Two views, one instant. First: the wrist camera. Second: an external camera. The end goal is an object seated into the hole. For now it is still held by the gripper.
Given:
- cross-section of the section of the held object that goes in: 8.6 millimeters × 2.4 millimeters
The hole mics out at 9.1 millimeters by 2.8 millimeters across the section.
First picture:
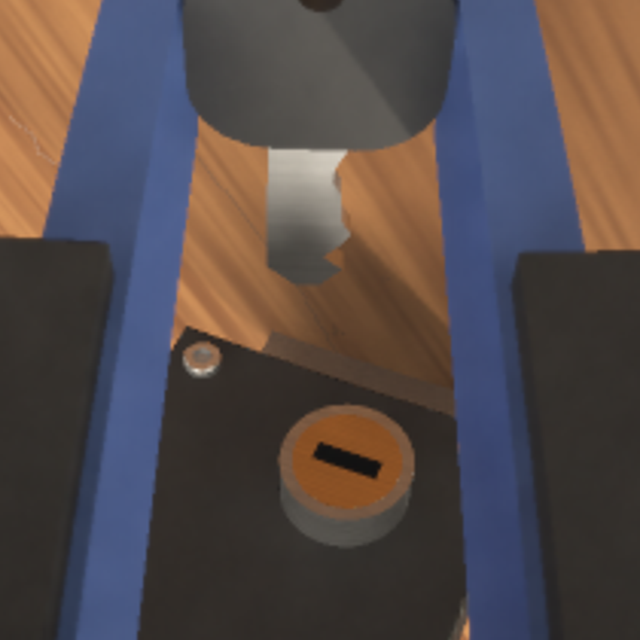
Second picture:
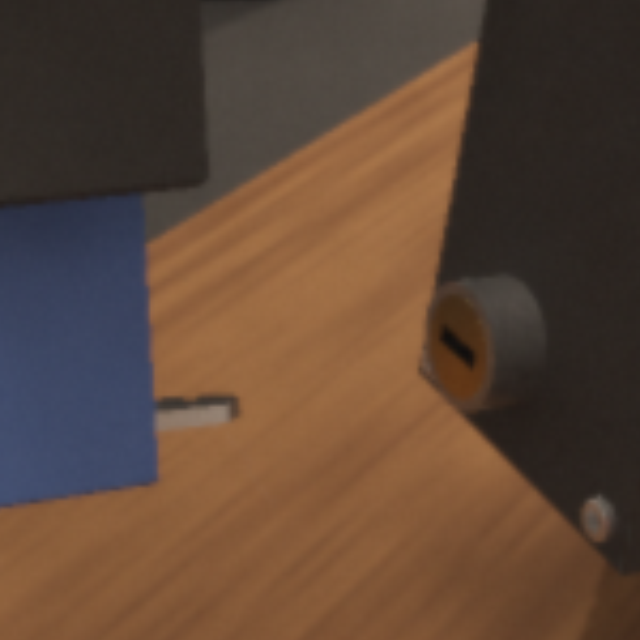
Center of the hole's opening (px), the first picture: [347, 460]
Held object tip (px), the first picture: [307, 276]
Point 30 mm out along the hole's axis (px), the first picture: [357, 330]
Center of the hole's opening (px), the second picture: [458, 347]
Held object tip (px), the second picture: [235, 404]
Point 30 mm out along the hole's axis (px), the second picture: [262, 374]
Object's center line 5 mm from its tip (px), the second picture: [200, 409]
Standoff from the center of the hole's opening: 37 mm
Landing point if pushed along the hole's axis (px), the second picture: [481, 369]
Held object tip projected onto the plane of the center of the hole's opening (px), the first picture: [303, 445]
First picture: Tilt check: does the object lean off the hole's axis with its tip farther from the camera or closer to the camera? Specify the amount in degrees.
1.1° farther
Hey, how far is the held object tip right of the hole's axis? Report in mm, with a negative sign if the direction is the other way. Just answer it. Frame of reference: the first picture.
-6
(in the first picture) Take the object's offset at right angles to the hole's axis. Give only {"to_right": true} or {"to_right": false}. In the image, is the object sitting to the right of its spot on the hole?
{"to_right": false}
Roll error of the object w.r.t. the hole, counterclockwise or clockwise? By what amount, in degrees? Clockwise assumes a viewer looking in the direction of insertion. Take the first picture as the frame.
21.0° counterclockwise
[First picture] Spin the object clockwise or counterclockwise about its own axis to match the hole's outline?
Clockwise
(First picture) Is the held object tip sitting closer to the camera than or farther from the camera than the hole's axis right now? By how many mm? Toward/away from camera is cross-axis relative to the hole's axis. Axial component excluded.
2 mm farther
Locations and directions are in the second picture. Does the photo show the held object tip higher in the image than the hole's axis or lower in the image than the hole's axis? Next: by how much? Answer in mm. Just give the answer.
3 mm lower
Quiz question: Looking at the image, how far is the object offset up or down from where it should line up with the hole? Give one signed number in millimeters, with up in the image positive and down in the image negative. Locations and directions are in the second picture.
-3 mm
